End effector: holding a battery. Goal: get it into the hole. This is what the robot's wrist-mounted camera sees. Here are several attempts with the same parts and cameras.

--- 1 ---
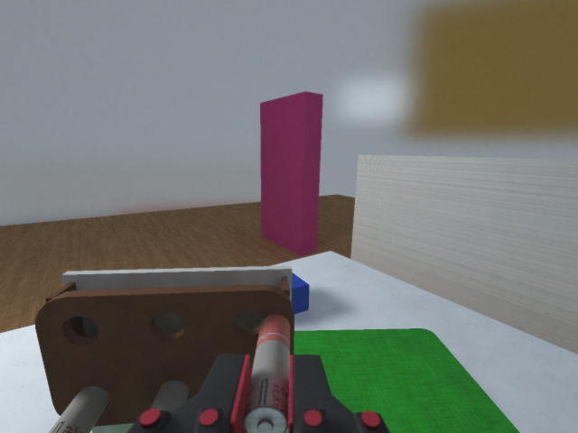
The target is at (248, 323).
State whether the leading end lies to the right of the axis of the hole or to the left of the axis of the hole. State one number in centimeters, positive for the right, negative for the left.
1.3
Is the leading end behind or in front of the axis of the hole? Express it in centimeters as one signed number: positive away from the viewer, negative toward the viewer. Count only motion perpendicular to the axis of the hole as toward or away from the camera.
0.2
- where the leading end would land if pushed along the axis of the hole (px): (275, 326)
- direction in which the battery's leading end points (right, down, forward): [-0.01, -0.24, 0.97]
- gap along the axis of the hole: 0.1 cm

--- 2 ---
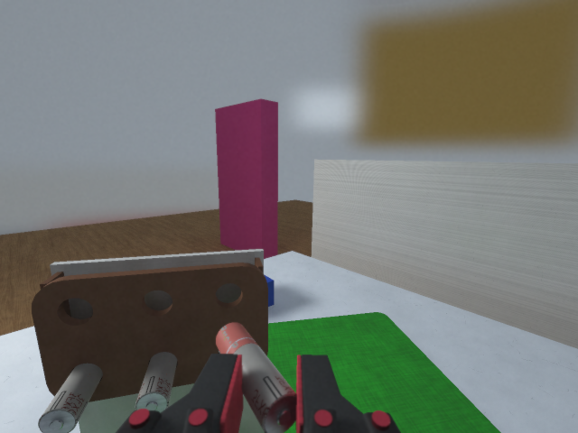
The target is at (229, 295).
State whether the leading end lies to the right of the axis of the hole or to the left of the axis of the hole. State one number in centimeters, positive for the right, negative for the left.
-0.1
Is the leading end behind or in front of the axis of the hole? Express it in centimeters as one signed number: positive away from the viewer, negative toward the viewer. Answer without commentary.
0.5
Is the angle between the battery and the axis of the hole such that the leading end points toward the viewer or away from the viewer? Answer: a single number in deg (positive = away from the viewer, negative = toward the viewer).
1
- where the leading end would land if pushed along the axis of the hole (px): (228, 304)
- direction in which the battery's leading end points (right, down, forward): [-0.53, -0.16, 0.83]
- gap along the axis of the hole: 3.1 cm

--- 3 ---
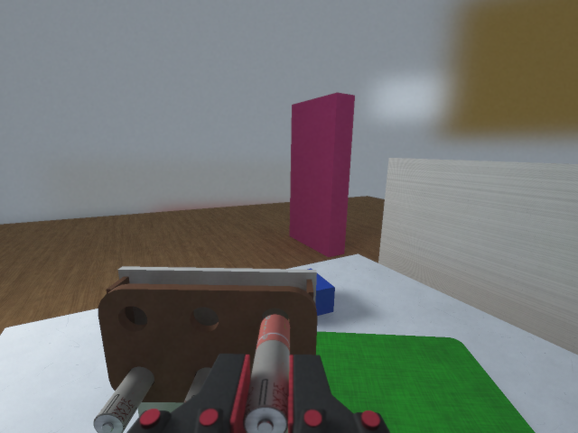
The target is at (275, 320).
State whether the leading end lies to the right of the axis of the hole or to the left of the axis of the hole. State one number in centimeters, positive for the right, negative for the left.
0.1
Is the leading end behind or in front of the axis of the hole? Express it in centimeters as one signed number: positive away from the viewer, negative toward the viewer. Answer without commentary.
-0.4
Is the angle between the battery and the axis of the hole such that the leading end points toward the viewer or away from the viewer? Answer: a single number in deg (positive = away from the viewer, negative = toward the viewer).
0
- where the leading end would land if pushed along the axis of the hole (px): (276, 313)
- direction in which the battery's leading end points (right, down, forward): [-0.01, -0.24, 0.97]
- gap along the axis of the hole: 1.2 cm

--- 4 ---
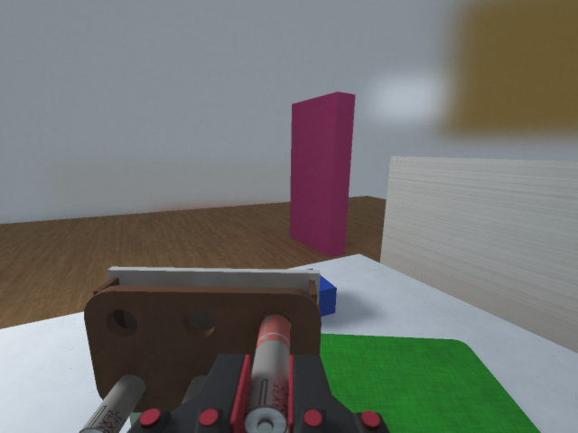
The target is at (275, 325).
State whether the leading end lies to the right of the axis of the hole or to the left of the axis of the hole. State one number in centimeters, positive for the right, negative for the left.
0.0
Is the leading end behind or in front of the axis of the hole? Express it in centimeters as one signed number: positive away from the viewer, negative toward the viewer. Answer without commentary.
0.0
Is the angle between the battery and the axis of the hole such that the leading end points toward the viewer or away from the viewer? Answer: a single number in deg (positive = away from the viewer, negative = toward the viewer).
0
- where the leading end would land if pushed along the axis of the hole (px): (275, 325)
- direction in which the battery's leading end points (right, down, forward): [-0.01, -0.24, 0.97]
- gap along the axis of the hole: 0.1 cm

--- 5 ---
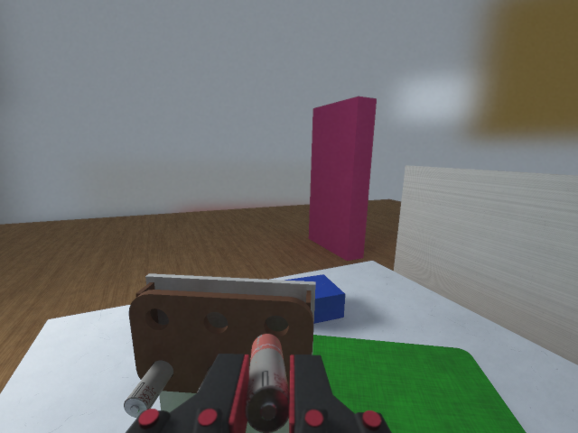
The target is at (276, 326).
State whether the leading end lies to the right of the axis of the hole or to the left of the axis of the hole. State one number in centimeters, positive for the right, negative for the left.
-0.2
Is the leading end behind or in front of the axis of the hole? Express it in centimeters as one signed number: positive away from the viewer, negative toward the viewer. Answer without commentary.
-0.9
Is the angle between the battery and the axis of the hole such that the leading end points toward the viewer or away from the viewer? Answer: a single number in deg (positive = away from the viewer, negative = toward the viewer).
20
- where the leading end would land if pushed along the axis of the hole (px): (275, 312)
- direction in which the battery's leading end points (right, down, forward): [-0.12, 0.07, 0.99]
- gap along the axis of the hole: 3.2 cm
